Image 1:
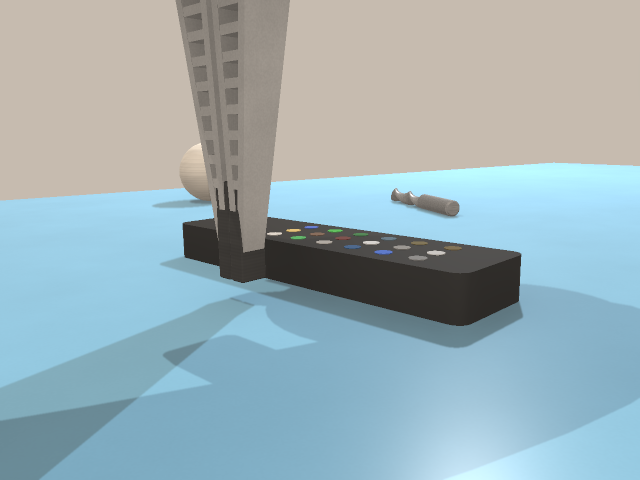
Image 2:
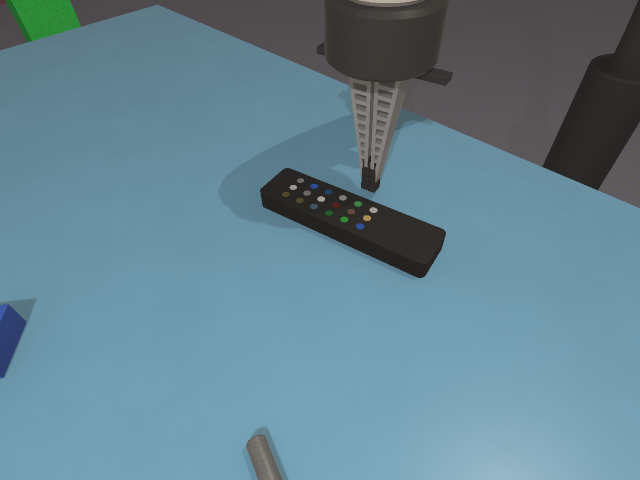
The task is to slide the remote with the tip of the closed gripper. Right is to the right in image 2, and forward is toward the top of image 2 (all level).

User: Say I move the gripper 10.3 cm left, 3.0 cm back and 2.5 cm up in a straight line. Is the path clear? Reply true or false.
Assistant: false
